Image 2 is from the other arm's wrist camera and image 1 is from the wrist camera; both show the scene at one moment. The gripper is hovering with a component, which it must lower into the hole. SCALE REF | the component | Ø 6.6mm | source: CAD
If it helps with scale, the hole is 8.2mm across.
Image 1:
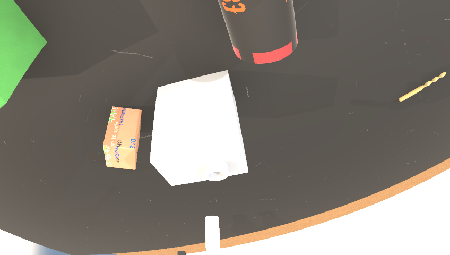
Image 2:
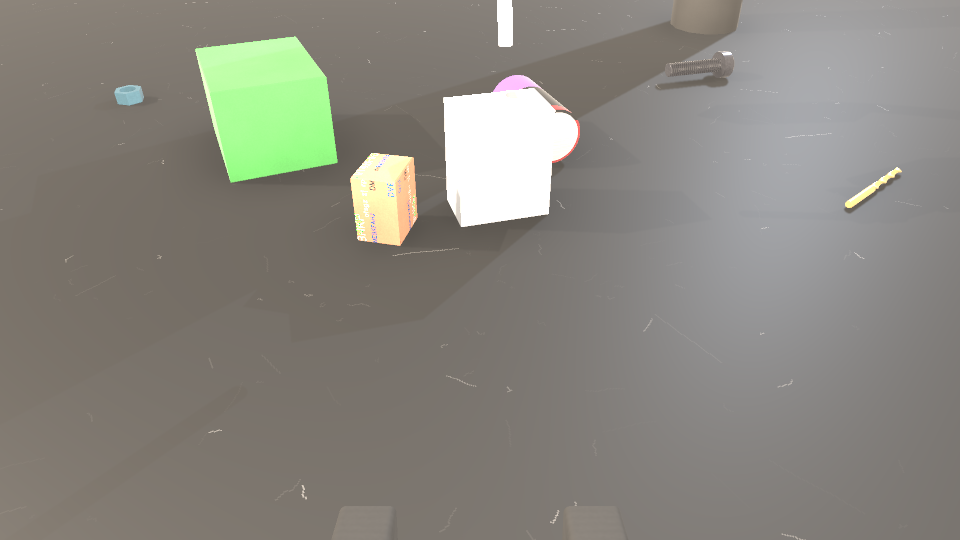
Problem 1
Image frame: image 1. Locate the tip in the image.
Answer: (211, 217)
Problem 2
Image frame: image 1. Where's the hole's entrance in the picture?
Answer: (216, 175)
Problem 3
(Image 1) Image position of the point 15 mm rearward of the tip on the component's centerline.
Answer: (213, 247)
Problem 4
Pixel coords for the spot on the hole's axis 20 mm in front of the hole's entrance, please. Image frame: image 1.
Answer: (219, 210)
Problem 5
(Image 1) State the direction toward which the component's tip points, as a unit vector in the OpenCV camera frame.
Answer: [-0.06, -0.77, 0.63]
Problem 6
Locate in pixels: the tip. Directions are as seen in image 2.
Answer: (505, 44)
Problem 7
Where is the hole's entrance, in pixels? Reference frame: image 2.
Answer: (513, 94)
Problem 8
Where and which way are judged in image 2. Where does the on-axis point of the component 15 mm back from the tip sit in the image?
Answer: (504, 10)
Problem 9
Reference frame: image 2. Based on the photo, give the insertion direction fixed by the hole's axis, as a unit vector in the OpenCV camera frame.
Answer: [0.00, 0.82, 0.57]
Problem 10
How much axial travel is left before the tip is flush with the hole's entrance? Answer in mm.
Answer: 23.5 mm
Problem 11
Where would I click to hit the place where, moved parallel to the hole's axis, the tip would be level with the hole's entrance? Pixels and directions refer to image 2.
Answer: (504, 94)
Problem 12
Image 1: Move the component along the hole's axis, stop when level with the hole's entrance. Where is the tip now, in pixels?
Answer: (208, 175)
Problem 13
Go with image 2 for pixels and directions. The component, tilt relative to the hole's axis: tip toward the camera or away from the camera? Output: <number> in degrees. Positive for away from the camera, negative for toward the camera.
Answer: 0.1
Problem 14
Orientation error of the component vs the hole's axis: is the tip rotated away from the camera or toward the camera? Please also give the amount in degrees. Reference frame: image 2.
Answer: away, 0.1 degrees
